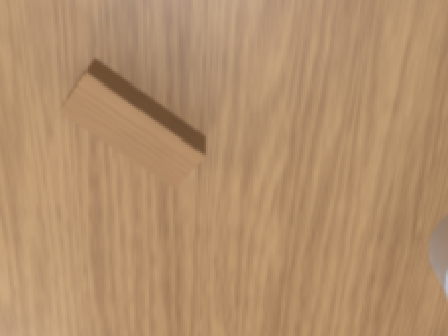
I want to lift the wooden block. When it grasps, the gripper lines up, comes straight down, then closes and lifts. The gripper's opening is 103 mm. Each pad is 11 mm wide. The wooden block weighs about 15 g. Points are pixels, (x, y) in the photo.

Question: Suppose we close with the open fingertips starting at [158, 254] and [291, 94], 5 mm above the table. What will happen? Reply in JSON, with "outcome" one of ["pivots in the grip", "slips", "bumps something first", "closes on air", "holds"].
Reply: {"outcome": "closes on air"}
